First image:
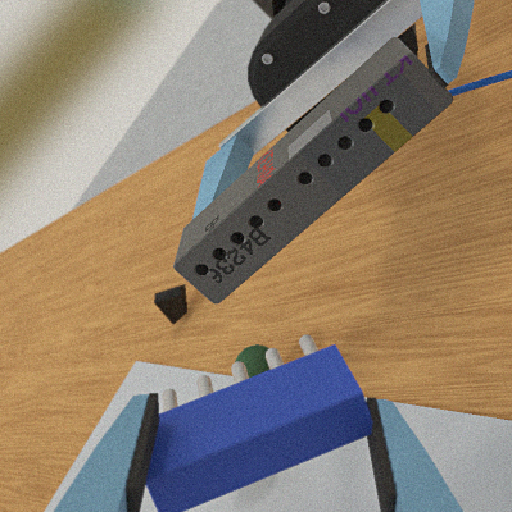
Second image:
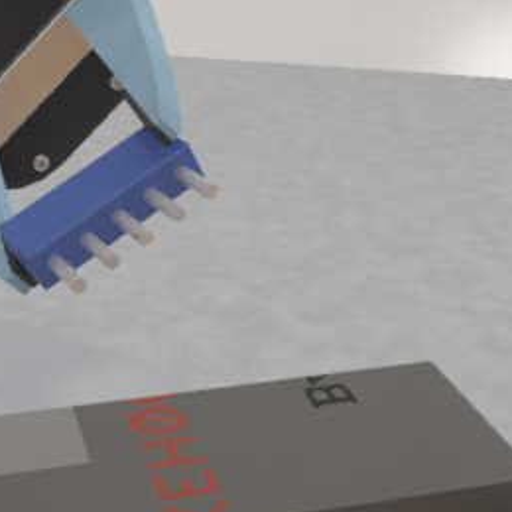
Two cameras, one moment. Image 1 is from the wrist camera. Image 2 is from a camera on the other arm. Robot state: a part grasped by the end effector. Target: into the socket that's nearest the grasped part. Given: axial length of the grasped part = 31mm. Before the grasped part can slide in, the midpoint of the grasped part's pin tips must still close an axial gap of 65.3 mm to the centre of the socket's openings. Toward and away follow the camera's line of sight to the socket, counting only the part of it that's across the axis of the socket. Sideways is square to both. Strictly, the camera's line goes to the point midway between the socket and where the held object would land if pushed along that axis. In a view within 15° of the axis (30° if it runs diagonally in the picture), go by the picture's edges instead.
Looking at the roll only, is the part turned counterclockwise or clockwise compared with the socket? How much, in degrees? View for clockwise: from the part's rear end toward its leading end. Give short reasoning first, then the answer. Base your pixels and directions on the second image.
Across its leading end, its midline runs from (73, 290) to (216, 187)
Matched to the socket, that would run from (62, 255) to (224, 222)
So it's rolled about 27° clockwise
Answer: 27 degrees clockwise
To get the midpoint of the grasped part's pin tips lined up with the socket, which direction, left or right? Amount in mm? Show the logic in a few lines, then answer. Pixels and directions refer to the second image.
Leading end at (146, 238), socket at (282, 425)
Gap along the axis ≈ 65.3 mm
Pushed straight in, it lands at (261, 437)
Its miss has a component of 23.5 px left
Scale that way ≈ 7.29 px/mm
Offset = 23.5 / 7.29 = 3.2 mm
Answer: 3.2 mm right
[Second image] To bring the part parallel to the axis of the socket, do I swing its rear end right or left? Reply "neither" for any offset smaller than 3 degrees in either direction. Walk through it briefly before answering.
Leading end at (146, 238)
30 mm back along its center line: (84, 190)
If it were straight, that would be at (113, 181)
The difference has a component of 28.9 px left
At about 4.56 px/mm, that's 28.9 / 4.56 = 6.3 mm
Its rear end leans asin(6.3 / 30) = 12° that way, so its leading end points right
Answer: right
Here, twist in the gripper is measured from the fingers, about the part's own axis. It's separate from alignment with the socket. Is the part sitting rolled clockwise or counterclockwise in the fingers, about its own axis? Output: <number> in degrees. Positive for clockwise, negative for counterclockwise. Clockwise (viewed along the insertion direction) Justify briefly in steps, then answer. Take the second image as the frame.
Across its leading end, its midline runs from (73, 290) to (216, 187)
Square in the fingers, that would run from (90, 309) to (201, 167)
So it's rolled about 19° counterclockwise
Answer: -19
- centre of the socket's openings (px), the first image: (237, 238)
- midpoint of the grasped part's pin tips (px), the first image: (238, 367)
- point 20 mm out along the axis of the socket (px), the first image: (234, 270)
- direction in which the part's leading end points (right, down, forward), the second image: [0.41, 0.26, -0.87]
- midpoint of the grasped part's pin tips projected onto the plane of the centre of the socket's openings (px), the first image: (247, 235)
